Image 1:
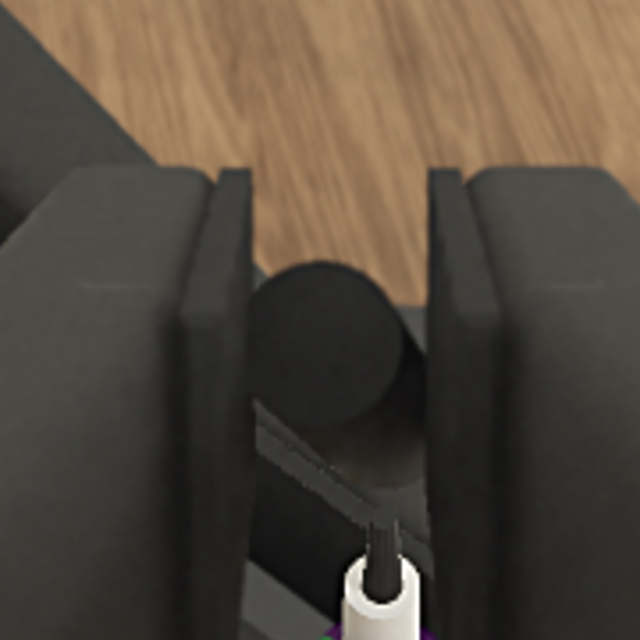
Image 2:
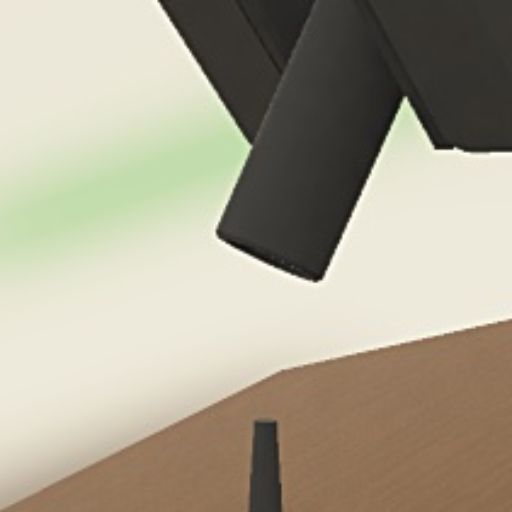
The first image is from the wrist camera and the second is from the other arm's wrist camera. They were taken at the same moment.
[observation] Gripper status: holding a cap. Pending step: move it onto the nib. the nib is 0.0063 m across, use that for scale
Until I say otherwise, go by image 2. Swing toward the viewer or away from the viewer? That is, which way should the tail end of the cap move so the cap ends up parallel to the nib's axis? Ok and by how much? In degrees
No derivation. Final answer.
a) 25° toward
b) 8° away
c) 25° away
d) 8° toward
d

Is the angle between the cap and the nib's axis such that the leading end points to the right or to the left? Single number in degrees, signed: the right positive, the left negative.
-24
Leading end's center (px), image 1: (384, 421)
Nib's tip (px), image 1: (384, 518)
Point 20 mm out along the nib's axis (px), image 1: (388, 362)
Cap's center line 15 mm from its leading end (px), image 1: (353, 384)
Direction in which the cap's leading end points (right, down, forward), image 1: [0.15, 0.24, 0.96]
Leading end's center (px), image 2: (267, 259)
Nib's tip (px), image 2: (265, 420)
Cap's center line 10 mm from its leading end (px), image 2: (319, 141)
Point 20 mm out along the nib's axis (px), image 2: (266, 167)
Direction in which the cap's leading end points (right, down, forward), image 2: [-0.41, 0.90, 0.12]
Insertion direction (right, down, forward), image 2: [0.00, 0.96, 0.27]
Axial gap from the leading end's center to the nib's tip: 13.0 mm
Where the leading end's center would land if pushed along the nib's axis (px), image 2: (267, 421)
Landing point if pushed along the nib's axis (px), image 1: (381, 518)

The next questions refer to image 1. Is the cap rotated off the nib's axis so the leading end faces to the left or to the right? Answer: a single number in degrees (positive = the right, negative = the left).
7

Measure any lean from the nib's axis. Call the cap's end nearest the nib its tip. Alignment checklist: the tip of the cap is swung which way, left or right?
right
